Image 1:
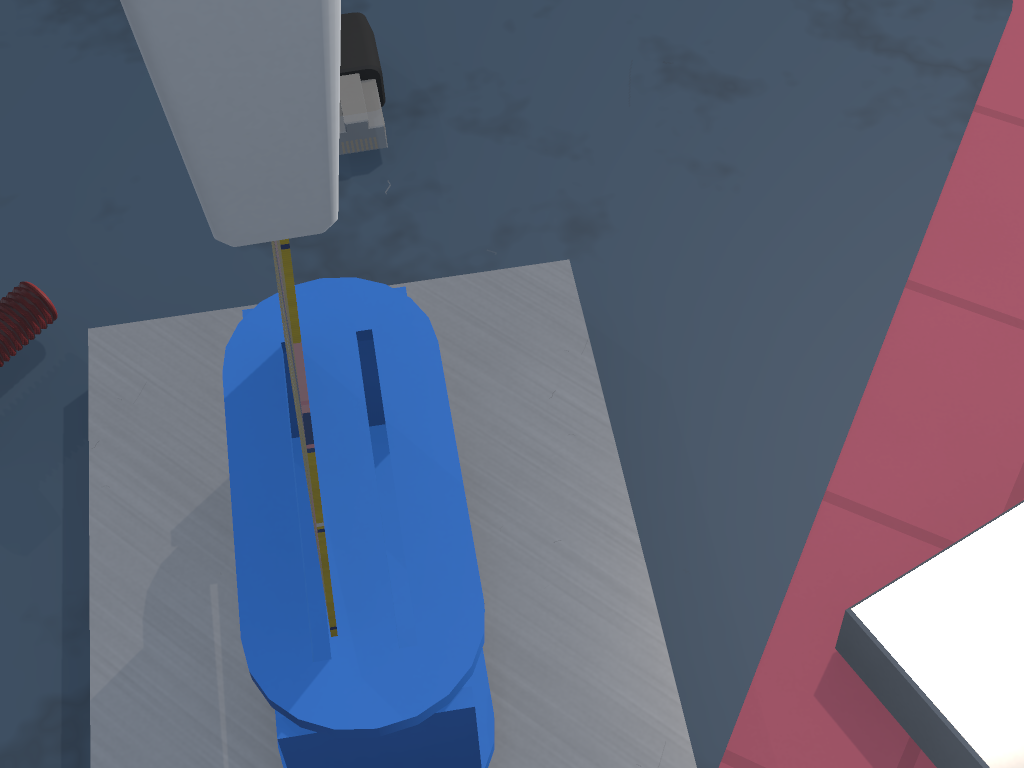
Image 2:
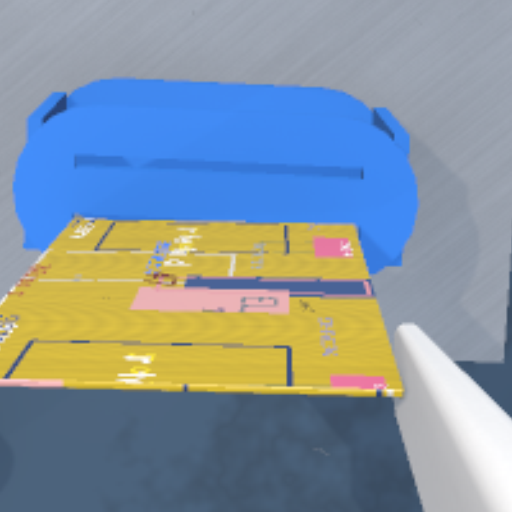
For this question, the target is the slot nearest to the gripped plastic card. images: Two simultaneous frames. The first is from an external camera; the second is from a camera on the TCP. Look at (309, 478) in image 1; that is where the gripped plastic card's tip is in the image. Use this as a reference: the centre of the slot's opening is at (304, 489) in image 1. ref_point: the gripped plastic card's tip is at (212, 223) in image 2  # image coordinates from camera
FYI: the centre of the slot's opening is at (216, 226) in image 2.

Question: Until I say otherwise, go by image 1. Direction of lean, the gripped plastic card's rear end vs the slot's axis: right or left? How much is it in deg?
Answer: 3° right
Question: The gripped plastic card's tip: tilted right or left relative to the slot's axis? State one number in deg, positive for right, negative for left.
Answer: -3
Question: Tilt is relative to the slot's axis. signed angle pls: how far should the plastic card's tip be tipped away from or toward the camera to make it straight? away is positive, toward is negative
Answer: +3°
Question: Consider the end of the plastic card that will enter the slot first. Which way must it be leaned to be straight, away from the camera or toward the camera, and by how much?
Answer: Away from the camera, 3°
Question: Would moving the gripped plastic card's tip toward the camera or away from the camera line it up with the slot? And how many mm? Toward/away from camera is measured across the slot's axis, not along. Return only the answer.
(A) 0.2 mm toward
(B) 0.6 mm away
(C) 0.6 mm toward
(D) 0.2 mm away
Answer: C
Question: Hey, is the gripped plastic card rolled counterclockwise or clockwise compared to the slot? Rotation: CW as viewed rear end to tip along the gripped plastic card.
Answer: counterclockwise
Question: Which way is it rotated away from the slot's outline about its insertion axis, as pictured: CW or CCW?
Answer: CCW
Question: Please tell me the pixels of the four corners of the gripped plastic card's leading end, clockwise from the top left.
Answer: (285, 348), (291, 347), (336, 628), (329, 629)
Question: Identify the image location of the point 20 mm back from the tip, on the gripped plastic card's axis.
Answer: (297, 387)
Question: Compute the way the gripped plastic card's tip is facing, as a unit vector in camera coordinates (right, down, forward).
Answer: [-0.02, 0.65, 0.76]
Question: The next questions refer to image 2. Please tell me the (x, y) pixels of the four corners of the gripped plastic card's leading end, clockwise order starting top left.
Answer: (80, 218), (346, 223), (346, 228), (80, 223)
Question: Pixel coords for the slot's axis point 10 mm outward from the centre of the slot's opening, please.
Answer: (215, 241)
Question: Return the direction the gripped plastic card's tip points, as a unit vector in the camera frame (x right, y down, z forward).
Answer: [0.06, -0.04, 1.00]
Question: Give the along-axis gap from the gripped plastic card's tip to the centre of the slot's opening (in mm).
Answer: 1.5
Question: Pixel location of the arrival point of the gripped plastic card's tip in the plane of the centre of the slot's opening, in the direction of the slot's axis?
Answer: (212, 221)
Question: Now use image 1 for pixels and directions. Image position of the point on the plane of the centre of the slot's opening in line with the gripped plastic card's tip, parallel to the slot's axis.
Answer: (310, 484)
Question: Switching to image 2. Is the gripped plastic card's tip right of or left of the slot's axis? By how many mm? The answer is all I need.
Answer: 0.7 mm left
